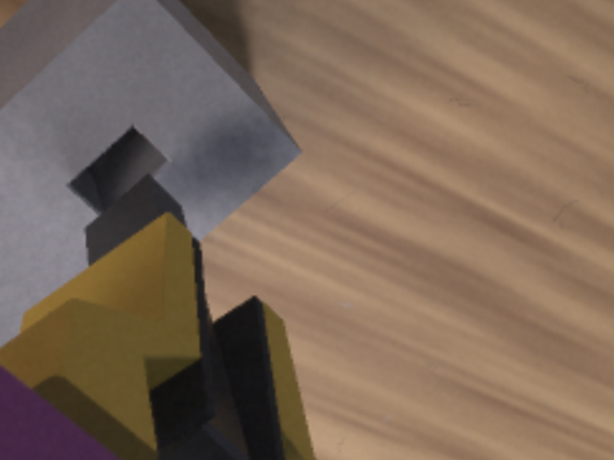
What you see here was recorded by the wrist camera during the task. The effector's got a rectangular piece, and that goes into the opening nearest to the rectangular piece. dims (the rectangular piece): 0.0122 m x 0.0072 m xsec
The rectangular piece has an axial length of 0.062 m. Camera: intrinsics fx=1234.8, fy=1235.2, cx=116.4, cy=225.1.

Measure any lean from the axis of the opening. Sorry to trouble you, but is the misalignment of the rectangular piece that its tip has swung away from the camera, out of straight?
Yes
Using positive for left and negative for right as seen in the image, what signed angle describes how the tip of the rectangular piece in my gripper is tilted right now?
-4°
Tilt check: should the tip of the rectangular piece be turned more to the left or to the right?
left
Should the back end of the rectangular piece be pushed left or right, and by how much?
Right, 4°
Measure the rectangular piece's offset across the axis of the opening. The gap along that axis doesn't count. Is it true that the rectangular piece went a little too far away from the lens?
Yes
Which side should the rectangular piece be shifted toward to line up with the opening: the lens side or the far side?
the lens side
